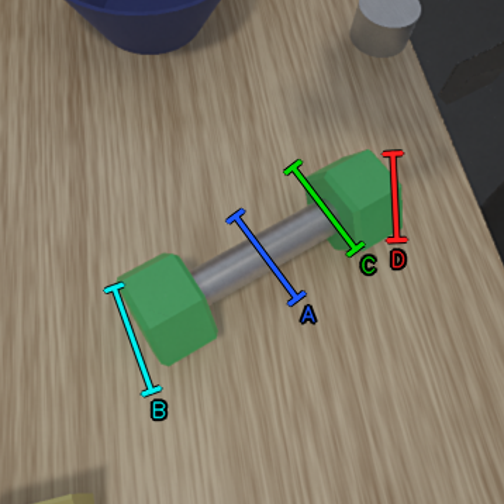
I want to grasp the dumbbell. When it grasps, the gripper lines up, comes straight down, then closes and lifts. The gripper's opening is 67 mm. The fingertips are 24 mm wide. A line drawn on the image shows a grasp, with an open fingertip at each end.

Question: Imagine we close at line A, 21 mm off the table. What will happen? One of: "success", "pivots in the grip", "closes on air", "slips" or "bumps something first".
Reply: success
